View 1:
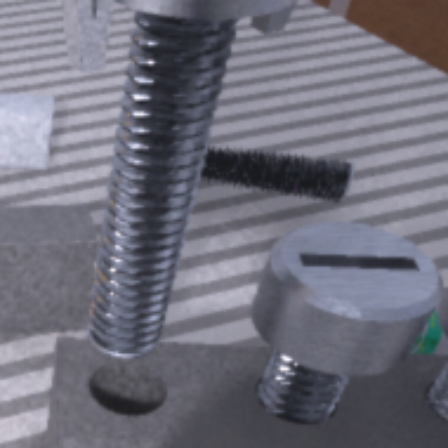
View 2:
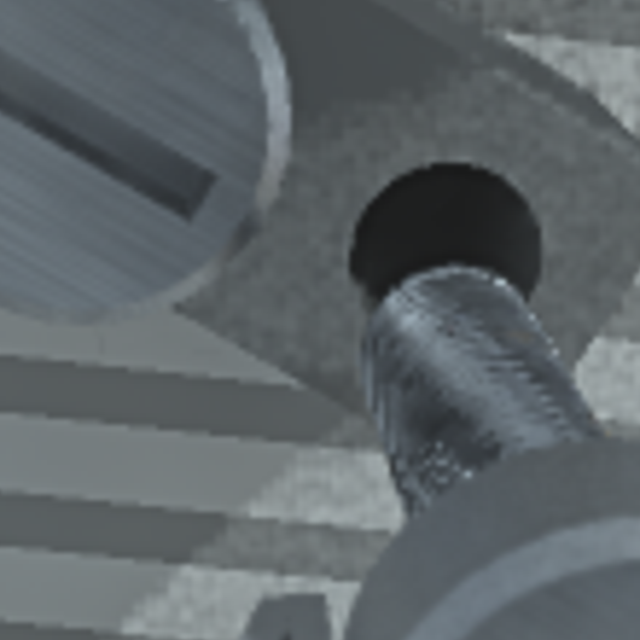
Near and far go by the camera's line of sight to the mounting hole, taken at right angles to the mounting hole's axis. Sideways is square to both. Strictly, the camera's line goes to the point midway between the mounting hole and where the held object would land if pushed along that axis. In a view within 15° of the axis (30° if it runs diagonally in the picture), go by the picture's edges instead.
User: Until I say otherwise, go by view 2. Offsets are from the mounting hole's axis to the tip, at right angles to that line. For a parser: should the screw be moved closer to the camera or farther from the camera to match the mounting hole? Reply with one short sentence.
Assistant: It should be moved closer to the camera.

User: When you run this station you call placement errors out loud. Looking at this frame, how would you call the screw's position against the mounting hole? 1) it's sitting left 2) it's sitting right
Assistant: 1

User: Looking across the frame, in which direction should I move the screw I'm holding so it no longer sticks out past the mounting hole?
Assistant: To the right.

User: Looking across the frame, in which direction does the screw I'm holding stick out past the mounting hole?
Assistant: To the left.
